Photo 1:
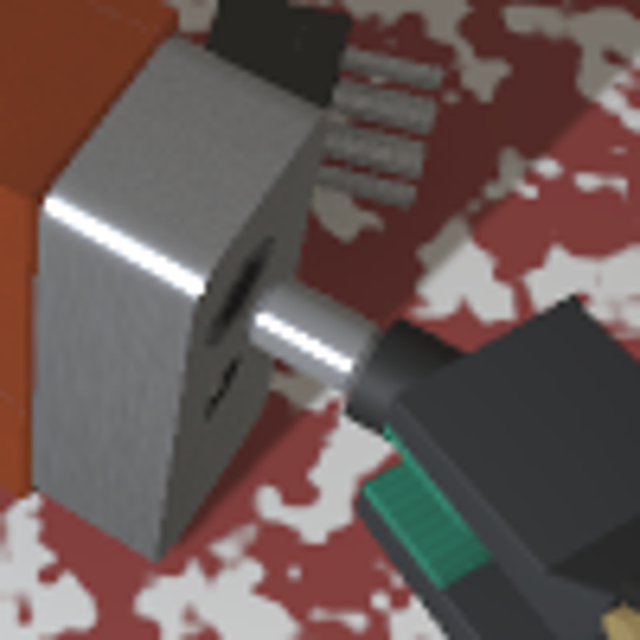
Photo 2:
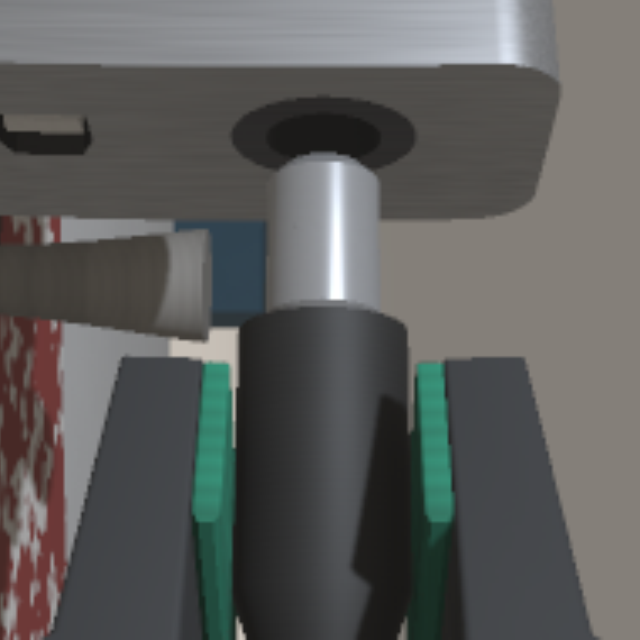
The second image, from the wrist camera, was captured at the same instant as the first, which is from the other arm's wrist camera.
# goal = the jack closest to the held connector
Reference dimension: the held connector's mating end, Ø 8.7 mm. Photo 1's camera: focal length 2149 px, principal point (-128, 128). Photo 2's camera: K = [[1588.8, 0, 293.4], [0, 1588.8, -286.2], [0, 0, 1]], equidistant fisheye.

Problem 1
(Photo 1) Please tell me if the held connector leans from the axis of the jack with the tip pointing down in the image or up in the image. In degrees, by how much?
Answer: 0°

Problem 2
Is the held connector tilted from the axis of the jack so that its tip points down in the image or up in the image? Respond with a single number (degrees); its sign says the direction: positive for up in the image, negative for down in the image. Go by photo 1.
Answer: 0

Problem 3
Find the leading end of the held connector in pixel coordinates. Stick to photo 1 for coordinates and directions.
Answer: (261, 304)

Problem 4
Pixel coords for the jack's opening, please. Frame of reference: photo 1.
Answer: (240, 293)

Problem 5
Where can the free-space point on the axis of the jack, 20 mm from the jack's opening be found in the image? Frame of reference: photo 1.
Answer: (398, 380)

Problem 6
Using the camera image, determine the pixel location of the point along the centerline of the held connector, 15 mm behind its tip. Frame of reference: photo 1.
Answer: (379, 370)

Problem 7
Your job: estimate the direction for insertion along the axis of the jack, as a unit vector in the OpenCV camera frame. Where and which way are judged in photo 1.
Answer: [-0.81, -0.46, 0.36]

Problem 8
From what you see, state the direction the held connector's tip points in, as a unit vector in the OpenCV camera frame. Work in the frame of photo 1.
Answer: [-0.81, -0.46, 0.36]

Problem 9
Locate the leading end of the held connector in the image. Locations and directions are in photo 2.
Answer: (323, 169)

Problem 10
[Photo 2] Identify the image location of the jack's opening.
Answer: (323, 138)

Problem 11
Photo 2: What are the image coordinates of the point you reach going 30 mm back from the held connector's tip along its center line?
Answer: (322, 537)

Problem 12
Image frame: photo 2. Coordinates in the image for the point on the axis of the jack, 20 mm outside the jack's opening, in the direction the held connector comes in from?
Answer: (323, 374)

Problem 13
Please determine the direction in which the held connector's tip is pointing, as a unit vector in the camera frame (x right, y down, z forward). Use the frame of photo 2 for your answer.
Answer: [0.01, -0.76, 0.66]

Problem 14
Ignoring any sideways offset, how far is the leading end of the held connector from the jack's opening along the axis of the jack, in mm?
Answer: 2.7 mm

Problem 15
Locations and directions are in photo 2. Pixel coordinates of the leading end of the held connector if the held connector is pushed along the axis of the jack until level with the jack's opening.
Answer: (323, 138)

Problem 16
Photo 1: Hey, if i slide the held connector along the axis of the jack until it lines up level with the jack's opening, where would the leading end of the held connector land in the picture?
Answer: (240, 292)

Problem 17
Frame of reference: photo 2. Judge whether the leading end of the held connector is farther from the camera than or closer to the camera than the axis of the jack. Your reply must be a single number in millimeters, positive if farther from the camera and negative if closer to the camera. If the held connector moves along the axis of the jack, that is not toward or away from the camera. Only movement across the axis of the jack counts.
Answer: 0.0
